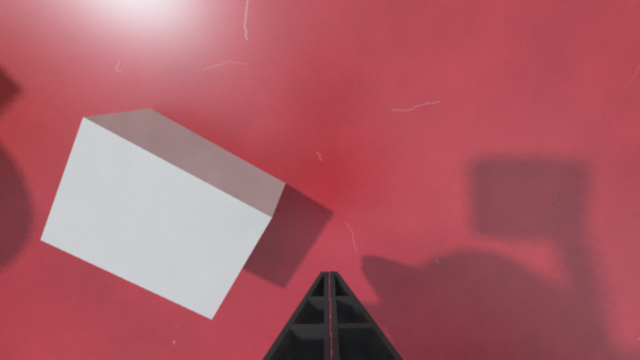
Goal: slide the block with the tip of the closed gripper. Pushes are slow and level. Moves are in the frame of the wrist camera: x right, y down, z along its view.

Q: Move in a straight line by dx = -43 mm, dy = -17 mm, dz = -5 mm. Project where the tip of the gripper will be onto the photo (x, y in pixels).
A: (205, 237)

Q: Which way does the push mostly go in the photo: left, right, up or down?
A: left

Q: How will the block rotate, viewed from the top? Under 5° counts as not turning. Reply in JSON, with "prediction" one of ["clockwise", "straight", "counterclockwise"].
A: {"prediction": "straight"}
